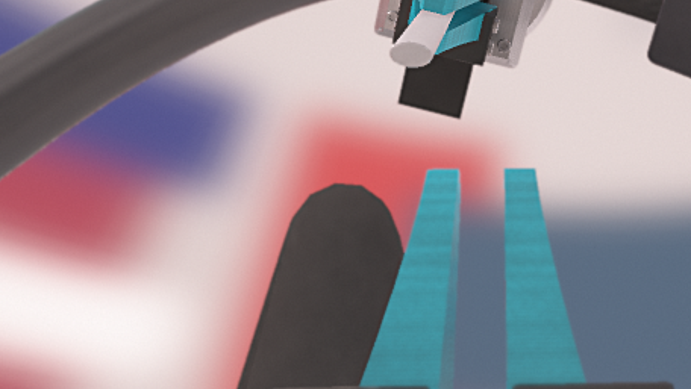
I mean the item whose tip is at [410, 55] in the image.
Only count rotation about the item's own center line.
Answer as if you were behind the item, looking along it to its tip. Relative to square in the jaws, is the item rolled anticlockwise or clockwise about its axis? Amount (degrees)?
Clockwise, 10 degrees
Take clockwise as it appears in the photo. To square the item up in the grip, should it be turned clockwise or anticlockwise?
Clockwise
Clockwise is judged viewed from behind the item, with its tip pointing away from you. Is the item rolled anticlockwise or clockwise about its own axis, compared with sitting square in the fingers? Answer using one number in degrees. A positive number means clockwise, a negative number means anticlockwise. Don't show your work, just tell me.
10
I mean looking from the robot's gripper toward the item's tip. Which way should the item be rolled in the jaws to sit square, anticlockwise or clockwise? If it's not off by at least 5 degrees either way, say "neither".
Anticlockwise
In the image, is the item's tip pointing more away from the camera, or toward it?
Toward
